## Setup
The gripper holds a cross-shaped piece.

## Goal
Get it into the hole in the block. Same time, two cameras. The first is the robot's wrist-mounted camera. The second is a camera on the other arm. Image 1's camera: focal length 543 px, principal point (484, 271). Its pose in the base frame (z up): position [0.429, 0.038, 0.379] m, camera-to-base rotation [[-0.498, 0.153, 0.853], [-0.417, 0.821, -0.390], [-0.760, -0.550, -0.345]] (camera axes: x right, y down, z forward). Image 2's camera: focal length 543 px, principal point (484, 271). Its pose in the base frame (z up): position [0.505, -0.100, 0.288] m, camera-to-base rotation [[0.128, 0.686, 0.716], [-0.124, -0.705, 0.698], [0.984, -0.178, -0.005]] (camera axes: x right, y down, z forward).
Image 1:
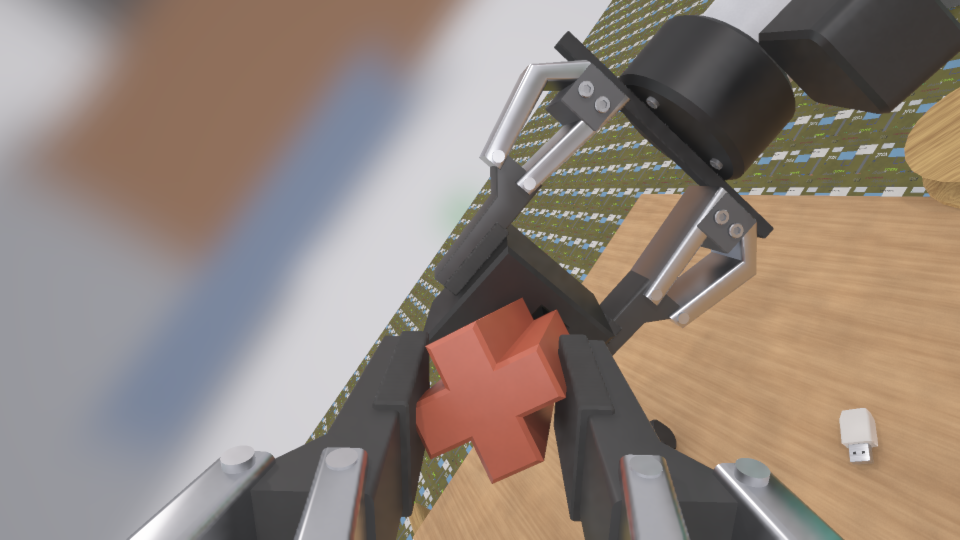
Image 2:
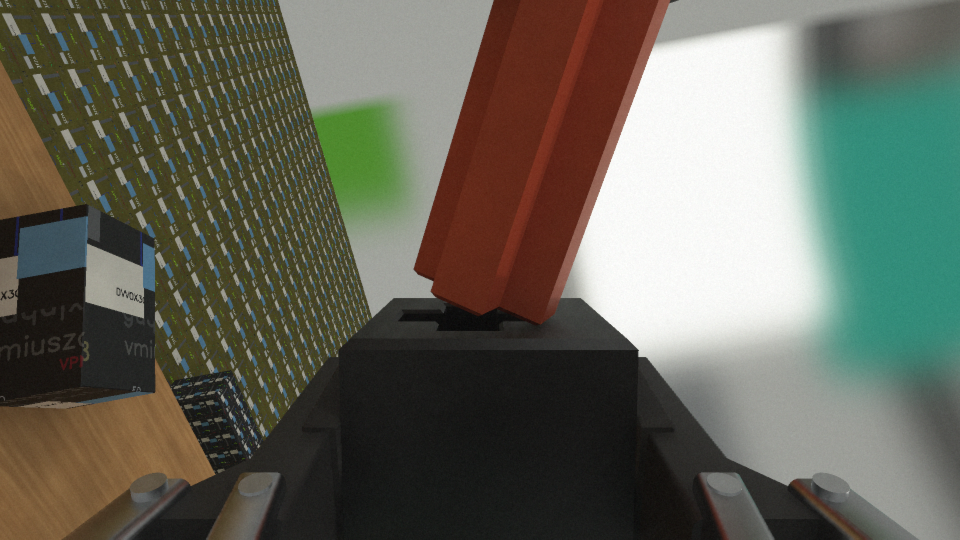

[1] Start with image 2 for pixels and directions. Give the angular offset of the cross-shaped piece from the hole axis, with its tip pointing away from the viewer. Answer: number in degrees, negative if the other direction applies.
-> 8
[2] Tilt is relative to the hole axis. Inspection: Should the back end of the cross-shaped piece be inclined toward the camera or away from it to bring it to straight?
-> The back end should be inclined 8° away from the camera.
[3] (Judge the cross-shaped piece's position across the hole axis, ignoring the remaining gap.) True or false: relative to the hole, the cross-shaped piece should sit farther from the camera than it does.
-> True
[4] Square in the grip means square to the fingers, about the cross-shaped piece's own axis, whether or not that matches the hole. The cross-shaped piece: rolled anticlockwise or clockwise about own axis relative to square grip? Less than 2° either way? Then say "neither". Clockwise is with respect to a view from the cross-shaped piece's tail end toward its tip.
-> Anticlockwise
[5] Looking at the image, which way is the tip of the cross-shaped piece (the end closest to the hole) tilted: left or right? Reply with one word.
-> left
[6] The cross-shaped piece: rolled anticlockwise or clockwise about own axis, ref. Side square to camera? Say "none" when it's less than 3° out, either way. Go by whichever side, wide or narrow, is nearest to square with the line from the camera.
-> Clockwise
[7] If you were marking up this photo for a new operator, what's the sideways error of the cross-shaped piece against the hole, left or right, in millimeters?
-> Right, 2.9 mm
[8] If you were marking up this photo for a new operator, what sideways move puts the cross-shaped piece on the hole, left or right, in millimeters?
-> Left, 2.9 mm
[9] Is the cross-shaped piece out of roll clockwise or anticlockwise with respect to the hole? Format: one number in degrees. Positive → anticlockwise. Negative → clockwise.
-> -21
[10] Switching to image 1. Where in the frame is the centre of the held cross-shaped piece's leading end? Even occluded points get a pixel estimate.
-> (526, 341)
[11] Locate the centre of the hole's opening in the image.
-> (526, 346)
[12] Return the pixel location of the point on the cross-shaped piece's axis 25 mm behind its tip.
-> (519, 351)
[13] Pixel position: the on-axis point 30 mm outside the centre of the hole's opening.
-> (531, 387)
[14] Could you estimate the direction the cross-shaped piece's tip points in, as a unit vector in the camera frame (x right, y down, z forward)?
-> [0.17, 0.00, 0.99]
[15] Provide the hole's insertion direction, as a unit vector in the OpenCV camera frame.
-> [0.02, -0.30, 0.95]
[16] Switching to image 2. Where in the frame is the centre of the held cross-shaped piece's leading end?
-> (483, 295)
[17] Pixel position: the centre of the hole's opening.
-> (469, 315)
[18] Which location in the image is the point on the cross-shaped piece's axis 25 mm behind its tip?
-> (520, 182)
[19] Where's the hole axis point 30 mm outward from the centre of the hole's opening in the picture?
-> (469, 175)
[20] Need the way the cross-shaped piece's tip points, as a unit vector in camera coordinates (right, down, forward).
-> [-0.31, 0.93, 0.22]
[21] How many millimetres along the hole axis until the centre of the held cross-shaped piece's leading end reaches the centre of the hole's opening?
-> 4.7 mm
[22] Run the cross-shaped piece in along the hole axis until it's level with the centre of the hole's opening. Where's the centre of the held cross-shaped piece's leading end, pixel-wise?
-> (483, 317)
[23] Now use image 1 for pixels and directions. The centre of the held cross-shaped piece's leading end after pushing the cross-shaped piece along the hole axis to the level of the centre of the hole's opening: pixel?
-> (526, 335)
